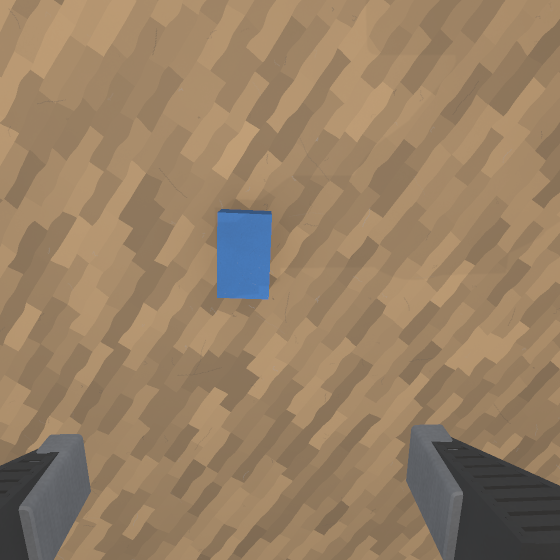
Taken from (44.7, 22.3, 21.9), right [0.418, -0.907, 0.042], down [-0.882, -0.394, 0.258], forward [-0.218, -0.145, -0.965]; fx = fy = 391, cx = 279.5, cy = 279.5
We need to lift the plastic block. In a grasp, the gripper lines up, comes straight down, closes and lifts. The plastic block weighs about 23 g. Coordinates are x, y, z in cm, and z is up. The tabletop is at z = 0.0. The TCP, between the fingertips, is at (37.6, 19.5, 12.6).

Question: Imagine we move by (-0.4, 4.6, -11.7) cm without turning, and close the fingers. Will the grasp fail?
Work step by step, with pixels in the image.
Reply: Open fingertips: (96, 290) and (258, 288)
Their height above the table: 0.9 cm
Way in: a finger hits the plastic block at (269, 277).
Answer: Yes.

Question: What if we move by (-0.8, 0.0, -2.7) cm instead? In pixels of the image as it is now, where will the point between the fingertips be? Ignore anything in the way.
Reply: (244, 421)

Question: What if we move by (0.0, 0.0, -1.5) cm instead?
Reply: (251, 426)

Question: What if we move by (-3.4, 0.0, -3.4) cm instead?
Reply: (217, 465)

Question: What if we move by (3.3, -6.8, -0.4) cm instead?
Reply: (507, 439)

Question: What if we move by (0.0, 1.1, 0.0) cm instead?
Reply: (212, 445)

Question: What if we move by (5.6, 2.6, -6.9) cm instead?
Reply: (251, 213)

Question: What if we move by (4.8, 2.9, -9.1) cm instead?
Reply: (240, 221)

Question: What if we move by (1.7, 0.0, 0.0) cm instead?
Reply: (276, 409)
